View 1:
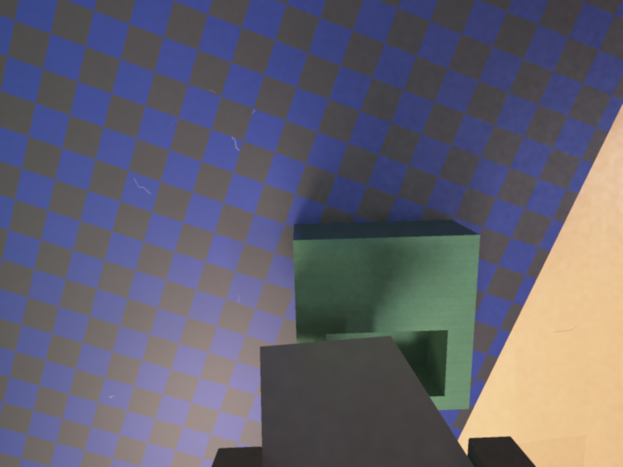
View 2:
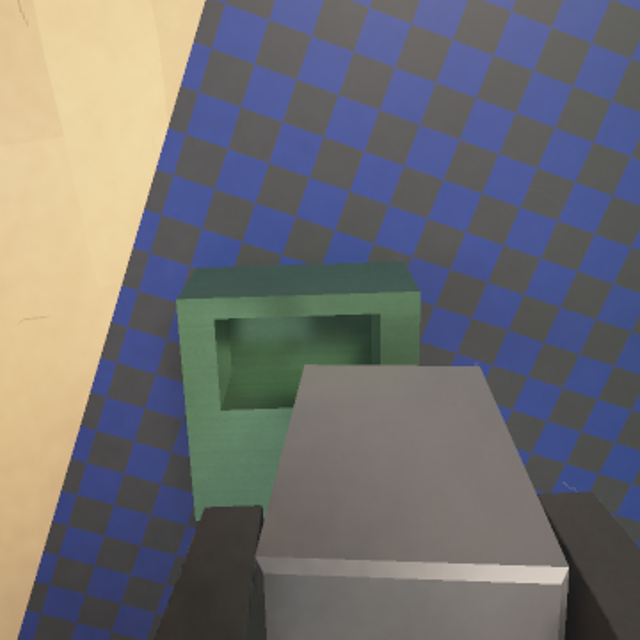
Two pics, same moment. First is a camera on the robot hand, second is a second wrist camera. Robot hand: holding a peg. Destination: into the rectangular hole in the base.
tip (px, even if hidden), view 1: (326, 373)
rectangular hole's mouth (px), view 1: (386, 365)
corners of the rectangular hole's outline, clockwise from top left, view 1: (326, 334), (448, 329), (444, 396), (327, 400)
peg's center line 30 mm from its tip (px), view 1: (348, 451)
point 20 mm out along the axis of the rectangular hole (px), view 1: (401, 404)
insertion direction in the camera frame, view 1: [-0.03, -0.22, 0.98]
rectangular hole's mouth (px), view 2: (299, 362)
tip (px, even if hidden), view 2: (391, 410)
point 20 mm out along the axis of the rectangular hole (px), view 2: (297, 408)
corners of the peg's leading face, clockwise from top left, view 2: (310, 367), (472, 369), (470, 452), (313, 449)
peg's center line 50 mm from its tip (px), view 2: (406, 607)
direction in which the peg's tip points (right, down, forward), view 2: [0.07, -0.18, 0.98]
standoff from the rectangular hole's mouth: 12.4 mm
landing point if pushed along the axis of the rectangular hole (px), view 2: (383, 381)
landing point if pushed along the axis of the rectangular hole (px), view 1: (323, 351)
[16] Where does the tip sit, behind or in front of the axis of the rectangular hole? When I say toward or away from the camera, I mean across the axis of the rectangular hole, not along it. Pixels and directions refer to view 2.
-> behind
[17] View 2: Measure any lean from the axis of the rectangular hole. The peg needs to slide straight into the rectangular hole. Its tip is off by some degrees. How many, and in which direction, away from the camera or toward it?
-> 3 degrees, away from the camera.
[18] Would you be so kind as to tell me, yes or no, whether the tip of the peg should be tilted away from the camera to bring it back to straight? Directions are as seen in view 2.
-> No
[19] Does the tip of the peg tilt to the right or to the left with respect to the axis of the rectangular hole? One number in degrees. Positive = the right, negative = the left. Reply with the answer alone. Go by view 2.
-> 5
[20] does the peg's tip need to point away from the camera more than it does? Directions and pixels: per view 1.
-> yes
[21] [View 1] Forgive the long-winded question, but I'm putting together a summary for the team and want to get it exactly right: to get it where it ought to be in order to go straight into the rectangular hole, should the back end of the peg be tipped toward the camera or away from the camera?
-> Toward
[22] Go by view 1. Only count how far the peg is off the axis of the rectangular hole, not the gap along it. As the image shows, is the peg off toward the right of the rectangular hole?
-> No
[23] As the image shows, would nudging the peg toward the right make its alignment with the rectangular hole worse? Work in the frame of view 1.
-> No
